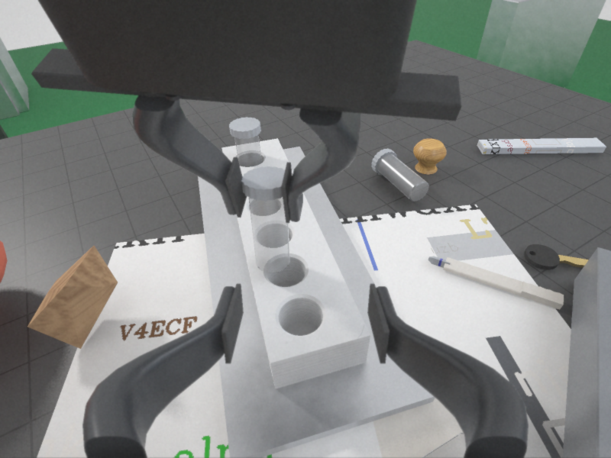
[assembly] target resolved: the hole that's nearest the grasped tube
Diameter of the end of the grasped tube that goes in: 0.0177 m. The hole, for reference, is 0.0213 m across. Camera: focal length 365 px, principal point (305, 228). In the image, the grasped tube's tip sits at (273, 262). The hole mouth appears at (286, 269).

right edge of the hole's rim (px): (305, 267)
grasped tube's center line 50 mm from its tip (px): (266, 177)
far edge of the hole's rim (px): (284, 255)
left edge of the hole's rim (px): (266, 272)
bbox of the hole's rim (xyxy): [266, 255, 305, 285]
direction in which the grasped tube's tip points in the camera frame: [0.01, 0.81, 0.58]
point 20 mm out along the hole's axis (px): (283, 242)
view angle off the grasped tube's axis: 49.5 deg
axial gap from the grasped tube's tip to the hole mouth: 4.5 mm
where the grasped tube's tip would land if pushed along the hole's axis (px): (273, 268)
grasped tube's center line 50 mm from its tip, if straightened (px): (262, 184)
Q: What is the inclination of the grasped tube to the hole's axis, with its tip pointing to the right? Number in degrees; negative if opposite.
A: -2.3
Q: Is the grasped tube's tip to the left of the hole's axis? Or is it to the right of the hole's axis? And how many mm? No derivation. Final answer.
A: left, 6.4 mm
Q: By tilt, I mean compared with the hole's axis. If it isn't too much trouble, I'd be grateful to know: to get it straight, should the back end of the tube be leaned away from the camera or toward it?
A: Toward
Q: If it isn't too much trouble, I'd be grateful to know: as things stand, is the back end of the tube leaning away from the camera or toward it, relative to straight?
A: Away
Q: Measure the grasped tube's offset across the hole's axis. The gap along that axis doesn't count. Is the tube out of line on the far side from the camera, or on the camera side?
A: On the far side from the camera, 1.9 mm.
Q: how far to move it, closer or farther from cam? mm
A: closer, 1.9 mm
